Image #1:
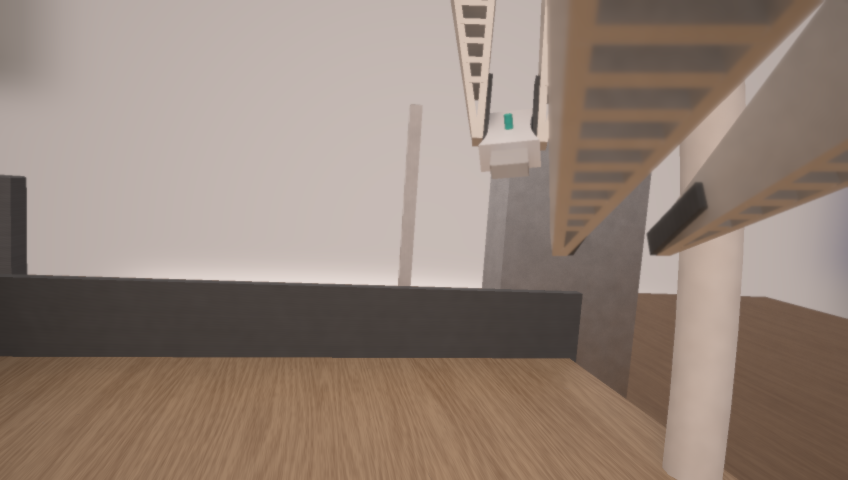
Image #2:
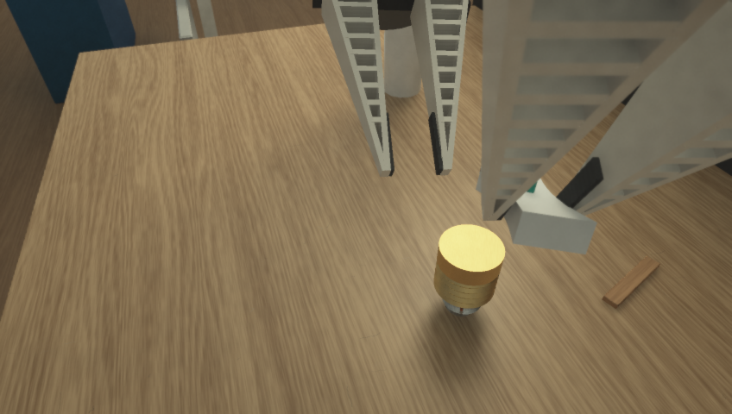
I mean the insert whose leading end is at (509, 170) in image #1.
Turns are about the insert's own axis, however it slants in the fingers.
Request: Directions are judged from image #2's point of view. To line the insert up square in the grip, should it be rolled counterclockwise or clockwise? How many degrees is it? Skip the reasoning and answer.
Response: Counterclockwise, 9 degrees
